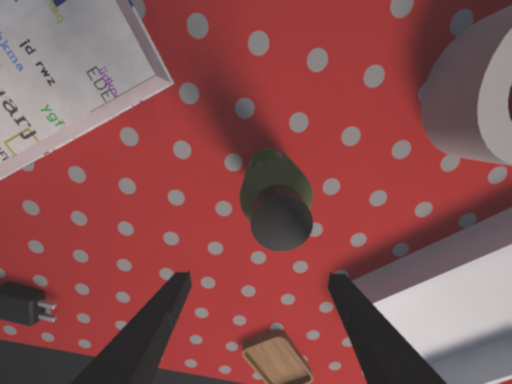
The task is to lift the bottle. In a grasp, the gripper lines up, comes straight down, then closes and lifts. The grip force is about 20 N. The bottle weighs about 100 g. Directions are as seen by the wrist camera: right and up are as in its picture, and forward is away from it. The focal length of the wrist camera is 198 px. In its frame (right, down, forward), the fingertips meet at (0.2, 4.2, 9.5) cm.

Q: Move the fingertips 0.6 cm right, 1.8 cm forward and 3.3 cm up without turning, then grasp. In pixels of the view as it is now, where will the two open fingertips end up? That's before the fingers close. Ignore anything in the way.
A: (210, 207) and (327, 207)

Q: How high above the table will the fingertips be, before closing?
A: 8.6 cm

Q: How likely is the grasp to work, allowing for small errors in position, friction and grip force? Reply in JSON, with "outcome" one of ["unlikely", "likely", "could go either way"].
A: {"outcome": "likely"}

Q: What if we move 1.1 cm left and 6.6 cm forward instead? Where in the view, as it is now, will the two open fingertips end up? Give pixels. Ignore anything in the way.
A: (203, 243) and (284, 243)

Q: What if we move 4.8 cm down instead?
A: (191, 377) and (328, 380)

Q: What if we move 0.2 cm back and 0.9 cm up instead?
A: (189, 261) and (330, 262)

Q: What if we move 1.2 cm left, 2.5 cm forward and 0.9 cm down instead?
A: (185, 275) and (294, 276)
